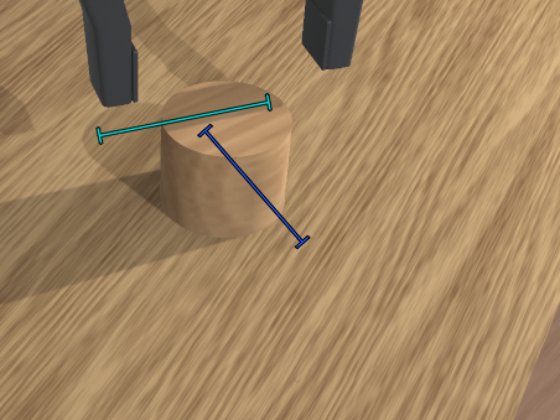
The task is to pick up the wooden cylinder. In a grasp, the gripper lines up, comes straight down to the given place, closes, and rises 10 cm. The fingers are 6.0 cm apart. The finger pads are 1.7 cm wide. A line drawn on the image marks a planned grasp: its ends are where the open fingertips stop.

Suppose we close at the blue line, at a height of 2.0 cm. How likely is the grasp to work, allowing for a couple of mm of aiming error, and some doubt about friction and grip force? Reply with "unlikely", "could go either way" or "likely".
unlikely
